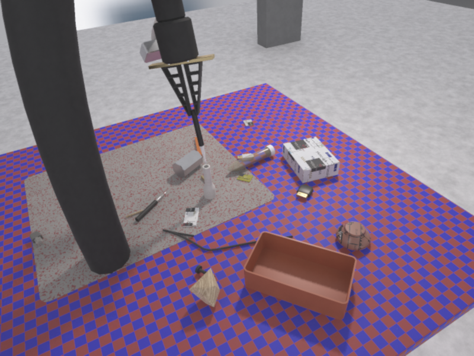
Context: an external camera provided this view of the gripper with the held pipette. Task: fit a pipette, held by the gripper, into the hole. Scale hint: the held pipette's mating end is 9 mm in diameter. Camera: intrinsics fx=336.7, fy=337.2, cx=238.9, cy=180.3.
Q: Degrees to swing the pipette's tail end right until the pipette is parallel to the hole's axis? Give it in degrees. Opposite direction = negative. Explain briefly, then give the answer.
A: Tip at (205,163)
50 mm back along its center line: (200,141)
If it were straight, that would be at (203,143)
The difference has a component of 2.3 px left
At about 0.51 px/mm, that's 2.3 / 0.51 = 4.5 mm
Its tail end leans asin(4.5 / 50) = 5° that way, so its tip points right
Answer: +5
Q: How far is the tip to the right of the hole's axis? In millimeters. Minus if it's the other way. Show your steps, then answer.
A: Tip at (205,163), hole at (206,166)
Gap along the axis ≈ 6.3 mm
Pushed straight in, it lands at (206,166)
Its miss has a component of 0.1 px right
Scale that way ≈ 0.49 px/mm
Offset = 0.1 / 0.49 = 0.2 mm
Answer: +0.2
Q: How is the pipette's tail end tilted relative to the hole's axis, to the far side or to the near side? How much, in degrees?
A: far side, 10°
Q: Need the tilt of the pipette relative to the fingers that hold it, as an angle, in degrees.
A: 0°
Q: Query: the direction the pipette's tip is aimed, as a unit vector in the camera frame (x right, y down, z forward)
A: [0.16, 0.86, 0.49]
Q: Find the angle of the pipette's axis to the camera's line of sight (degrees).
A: 65°
